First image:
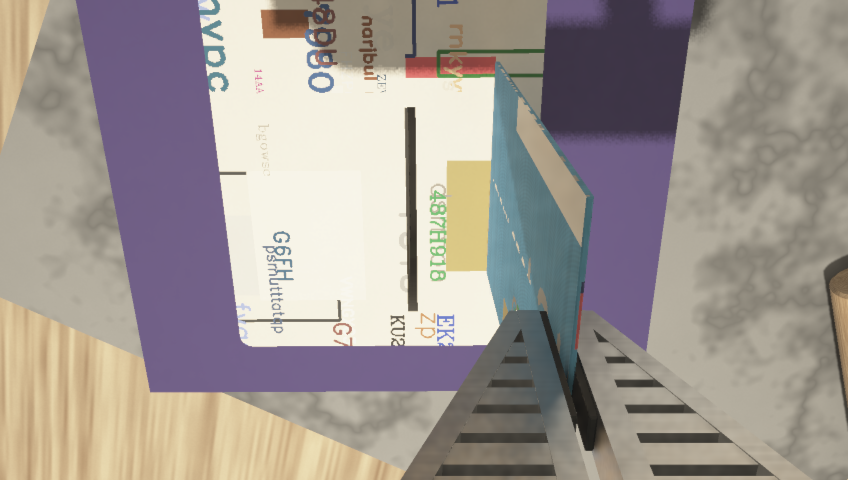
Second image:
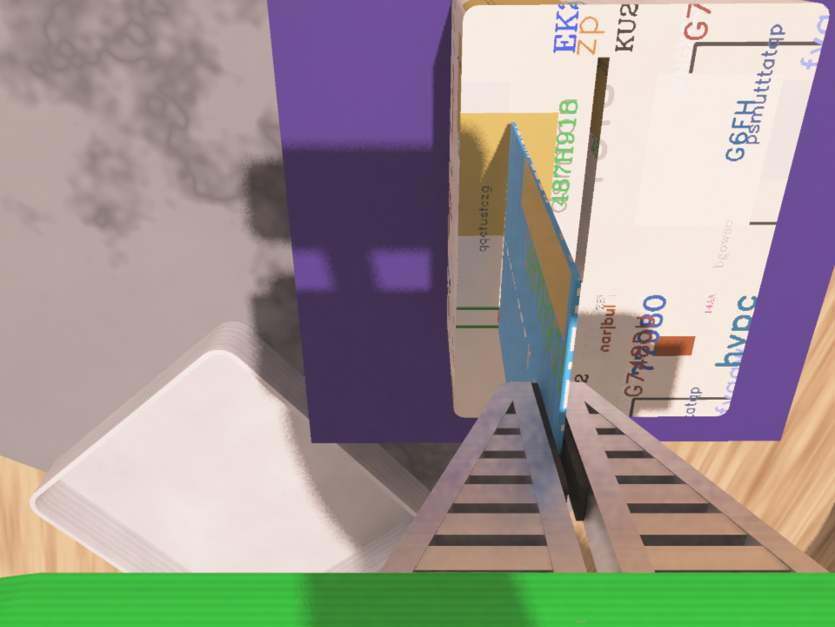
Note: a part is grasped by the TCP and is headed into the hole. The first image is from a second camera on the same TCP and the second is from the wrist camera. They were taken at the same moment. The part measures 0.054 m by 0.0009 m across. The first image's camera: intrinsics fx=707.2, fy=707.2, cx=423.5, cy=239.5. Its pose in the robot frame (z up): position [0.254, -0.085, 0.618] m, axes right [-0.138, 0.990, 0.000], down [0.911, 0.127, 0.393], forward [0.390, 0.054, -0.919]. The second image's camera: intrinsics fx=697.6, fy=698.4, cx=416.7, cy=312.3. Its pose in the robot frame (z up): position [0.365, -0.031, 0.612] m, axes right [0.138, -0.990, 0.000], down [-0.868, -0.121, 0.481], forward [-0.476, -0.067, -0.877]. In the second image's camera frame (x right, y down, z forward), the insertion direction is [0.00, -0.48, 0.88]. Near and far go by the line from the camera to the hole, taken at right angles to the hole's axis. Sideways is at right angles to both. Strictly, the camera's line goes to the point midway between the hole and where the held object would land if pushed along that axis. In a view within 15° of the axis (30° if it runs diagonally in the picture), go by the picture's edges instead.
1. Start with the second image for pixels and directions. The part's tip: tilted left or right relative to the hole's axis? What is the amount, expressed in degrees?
Right, 1 deg

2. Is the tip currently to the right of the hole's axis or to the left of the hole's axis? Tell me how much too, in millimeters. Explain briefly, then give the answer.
Tip at (506, 233), hole at (589, 179)
Gap along the axis ≈ 4.0 mm
Pushed straight in, it lands at (504, 227)
Its miss has a component of 98.0 px left
Scale that way ≈ 4.19 px/mm
Offset = 98.0 / 4.19 = 23.4 mm
Final answer: Left, 23.4 mm

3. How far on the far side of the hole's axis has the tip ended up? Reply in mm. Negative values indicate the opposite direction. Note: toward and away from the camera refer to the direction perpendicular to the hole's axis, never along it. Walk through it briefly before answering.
The second image: tip at (506, 233), hole at (589, 179)
The first image: tip at (492, 173), hole at (411, 215)
Let g be the gap along the axis, d the offset away from the second image's camera, and s the offset to the right in the second image
s ≈ -23.4 mm
In the second image it looks -0.8 mm out along the axis: 0.38 g + 0.91 d + 0.16 s = -0.8
In the first image it looks -11.1 mm out along the axis: 0.36 g - 0.8 d + 0.48 s = -11.1
Solving: g = 3.9 mm, d = 1.6 mm
Final answer: 1.6

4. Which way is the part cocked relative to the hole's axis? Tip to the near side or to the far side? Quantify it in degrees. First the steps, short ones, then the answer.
If it were straight, the part would be seen about 23° from end-on
It's seen about 22° from end-on
Its back end leans 23 - 22 = 1° to the near side, so its tip points to the far side
Final answer: Far side, 1 deg
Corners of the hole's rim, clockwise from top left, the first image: (404, 107), (415, 107), (417, 311), (407, 311)
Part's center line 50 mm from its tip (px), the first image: (526, 265)
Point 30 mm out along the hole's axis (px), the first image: (409, 265)
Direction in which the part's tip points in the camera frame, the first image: [-0.03, -0.41, 0.91]
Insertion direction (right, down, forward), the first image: [0.00, -0.39, 0.92]
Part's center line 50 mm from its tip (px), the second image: (528, 333)
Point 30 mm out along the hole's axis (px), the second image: (621, 225)
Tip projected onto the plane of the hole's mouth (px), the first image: (490, 168)
